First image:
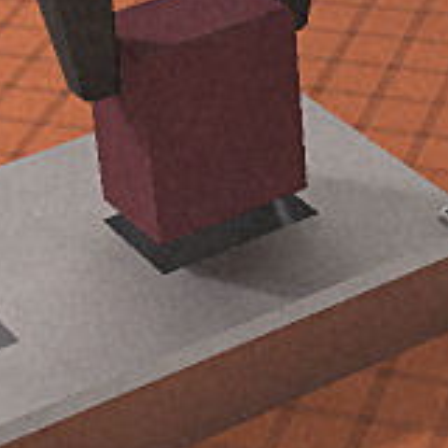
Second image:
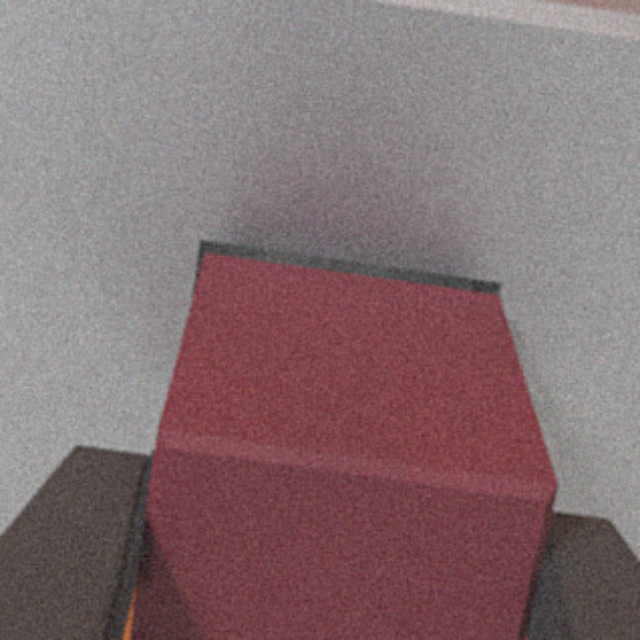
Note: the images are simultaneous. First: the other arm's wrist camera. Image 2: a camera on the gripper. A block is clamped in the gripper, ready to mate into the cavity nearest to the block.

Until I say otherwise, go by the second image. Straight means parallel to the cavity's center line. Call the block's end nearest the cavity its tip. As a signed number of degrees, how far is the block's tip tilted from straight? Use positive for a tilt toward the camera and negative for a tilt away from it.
-2°
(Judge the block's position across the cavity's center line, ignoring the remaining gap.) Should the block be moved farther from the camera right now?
Yes
